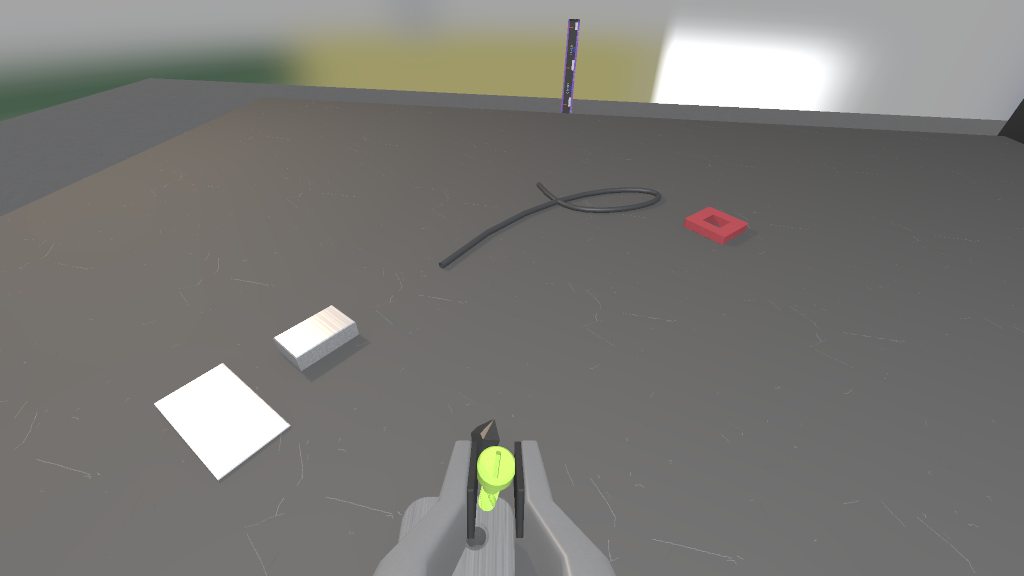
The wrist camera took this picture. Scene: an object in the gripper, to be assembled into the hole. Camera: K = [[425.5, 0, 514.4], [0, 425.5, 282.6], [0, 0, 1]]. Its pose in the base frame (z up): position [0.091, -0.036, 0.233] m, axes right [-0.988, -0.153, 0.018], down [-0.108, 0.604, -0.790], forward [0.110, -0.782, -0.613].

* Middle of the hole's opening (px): x=475, y=535
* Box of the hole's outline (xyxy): [465, 525, 485, 546]
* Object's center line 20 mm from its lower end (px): x=493, y=479
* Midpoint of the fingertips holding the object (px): x=496, y=462
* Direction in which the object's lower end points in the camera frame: [-0.14, 0.71, 0.69]
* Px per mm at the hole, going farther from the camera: 2.9
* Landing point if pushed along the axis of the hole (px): x=488, y=534
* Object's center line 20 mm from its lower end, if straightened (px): x=485, y=471
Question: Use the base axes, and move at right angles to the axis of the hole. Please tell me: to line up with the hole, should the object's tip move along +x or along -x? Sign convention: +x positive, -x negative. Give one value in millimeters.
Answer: 5
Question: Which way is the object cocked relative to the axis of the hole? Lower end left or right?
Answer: Left
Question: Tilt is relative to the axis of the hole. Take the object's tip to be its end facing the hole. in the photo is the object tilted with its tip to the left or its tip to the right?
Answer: left
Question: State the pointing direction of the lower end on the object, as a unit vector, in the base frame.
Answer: [0.14, -0.09, -0.99]
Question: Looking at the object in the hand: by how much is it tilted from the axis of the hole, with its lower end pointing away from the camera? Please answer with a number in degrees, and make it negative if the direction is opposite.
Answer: 7
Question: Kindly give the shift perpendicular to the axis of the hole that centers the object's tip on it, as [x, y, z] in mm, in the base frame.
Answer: [4.6, 1.1, 0.0]
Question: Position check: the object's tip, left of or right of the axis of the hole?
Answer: Right
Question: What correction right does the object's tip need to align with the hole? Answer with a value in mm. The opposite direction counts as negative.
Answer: -5
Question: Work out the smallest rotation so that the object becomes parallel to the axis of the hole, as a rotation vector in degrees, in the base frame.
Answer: [5, 8, 0]
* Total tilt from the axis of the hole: 9 deg
